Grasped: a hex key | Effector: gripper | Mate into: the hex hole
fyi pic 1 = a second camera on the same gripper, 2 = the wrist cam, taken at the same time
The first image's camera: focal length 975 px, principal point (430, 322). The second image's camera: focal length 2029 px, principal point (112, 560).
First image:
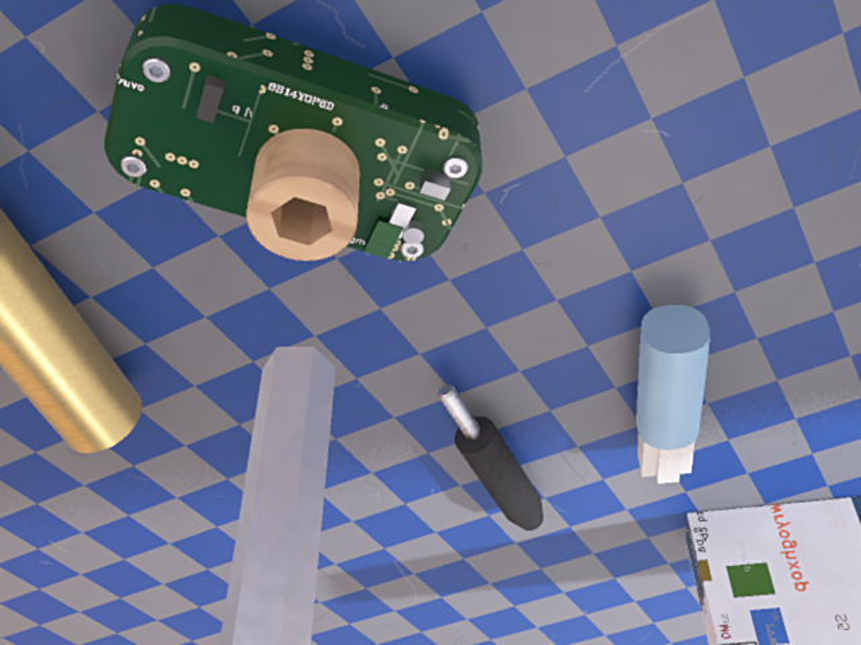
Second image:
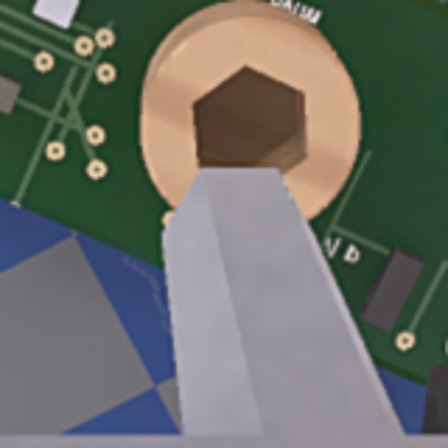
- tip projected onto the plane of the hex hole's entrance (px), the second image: (221, 148)
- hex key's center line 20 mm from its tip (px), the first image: (284, 488)

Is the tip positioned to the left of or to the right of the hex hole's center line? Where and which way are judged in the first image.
right

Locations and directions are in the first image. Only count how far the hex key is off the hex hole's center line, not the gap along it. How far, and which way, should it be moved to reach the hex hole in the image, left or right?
1.9 mm left
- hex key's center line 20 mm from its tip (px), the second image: (257, 305)
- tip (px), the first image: (299, 364)
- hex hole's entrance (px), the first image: (301, 221)
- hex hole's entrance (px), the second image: (250, 130)
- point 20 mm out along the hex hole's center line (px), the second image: (263, 177)
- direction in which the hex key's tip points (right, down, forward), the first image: [0.00, -0.73, 0.68]
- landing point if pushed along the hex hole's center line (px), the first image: (314, 214)
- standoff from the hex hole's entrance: 31.8 mm
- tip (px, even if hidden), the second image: (237, 232)

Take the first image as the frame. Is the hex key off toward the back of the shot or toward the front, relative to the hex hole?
Toward the front

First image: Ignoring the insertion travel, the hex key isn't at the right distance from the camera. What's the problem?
It's too close to the camera.
